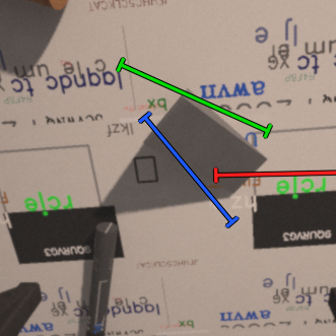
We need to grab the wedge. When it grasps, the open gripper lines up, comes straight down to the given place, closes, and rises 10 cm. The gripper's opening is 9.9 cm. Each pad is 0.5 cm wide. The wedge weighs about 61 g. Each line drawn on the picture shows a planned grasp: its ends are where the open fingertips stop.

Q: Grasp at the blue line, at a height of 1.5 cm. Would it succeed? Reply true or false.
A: false
